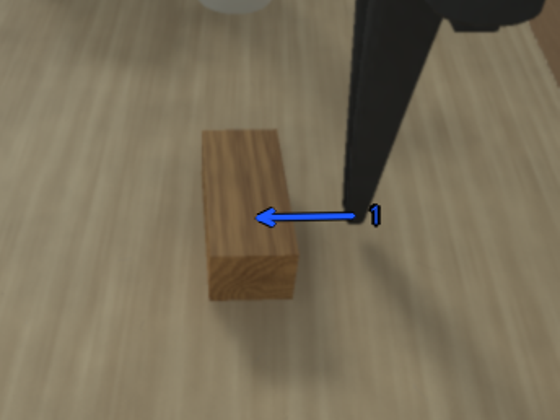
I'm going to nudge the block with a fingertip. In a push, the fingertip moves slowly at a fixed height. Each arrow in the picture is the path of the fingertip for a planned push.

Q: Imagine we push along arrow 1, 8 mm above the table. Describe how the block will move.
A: It slides along with almost no turn.
